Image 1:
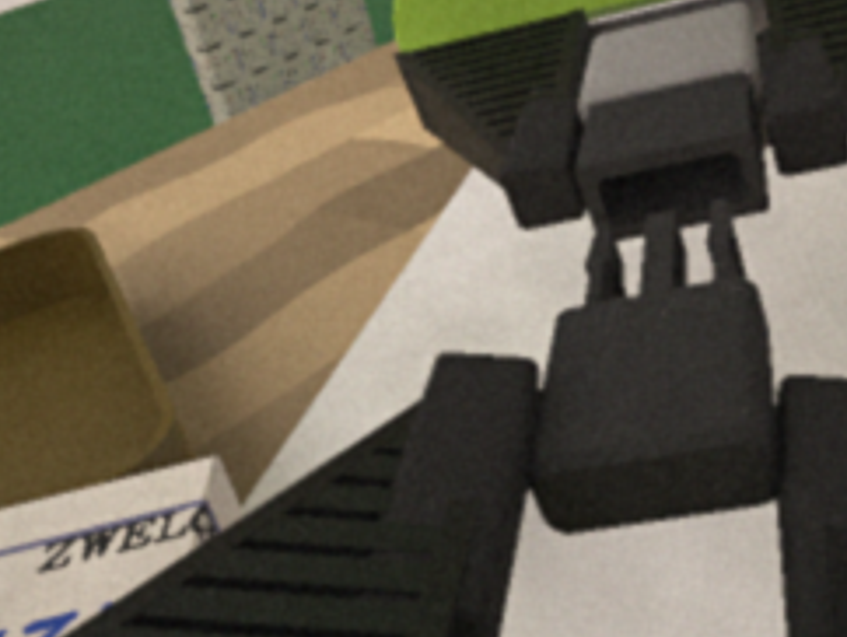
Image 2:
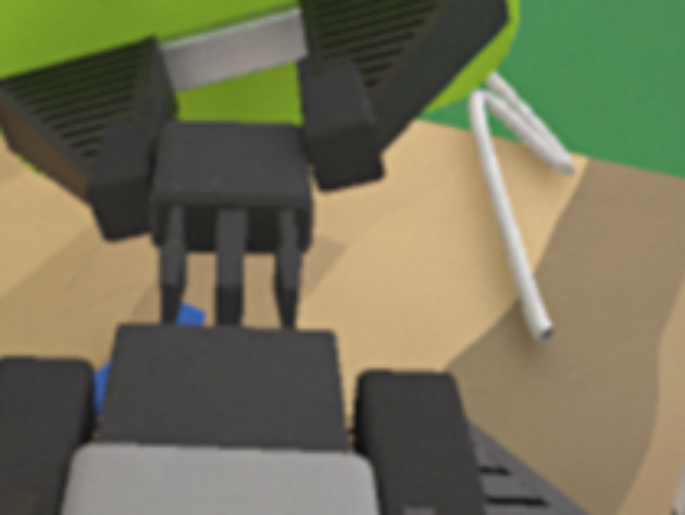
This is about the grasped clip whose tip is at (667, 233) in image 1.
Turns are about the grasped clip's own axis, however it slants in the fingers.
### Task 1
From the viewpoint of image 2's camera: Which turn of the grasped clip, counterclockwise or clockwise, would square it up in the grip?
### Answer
Counterclockwise

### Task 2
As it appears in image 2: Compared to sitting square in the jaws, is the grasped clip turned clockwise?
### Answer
Yes

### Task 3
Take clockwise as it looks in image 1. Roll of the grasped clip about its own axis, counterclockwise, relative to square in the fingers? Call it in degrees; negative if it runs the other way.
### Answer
17

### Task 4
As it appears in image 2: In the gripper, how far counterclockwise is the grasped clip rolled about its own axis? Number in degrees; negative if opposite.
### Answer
-17
